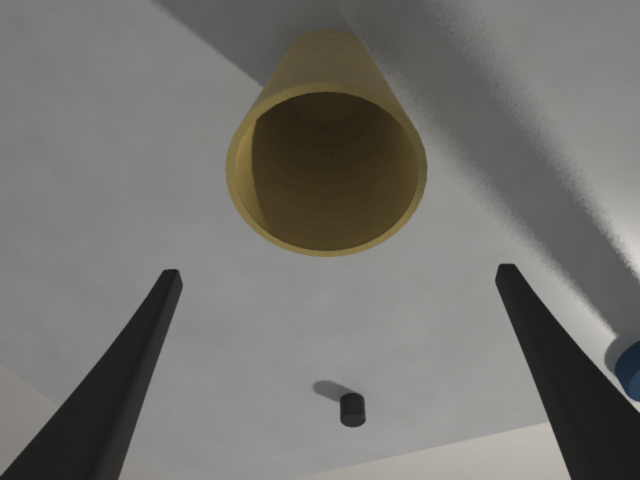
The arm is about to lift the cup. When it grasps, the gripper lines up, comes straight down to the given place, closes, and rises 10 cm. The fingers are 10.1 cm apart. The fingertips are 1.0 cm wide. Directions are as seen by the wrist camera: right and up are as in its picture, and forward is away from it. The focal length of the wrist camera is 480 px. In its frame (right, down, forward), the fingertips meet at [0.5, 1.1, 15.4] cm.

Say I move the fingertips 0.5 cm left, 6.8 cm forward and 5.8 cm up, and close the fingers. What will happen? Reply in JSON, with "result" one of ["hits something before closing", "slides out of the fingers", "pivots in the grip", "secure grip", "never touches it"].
{"result": "secure grip"}

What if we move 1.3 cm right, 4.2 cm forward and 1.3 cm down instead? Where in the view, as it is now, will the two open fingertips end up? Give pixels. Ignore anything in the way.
[243, 302] and [491, 298]

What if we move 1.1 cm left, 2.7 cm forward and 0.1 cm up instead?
[173, 269] and [441, 264]

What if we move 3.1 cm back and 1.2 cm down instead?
[146, 334] and [542, 329]

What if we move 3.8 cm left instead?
[64, 277] and [377, 272]

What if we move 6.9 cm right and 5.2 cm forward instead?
[376, 268] and [614, 264]

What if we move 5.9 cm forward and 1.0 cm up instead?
[219, 244] and [447, 240]

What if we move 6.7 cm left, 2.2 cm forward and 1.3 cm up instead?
[16, 236] and [289, 231]
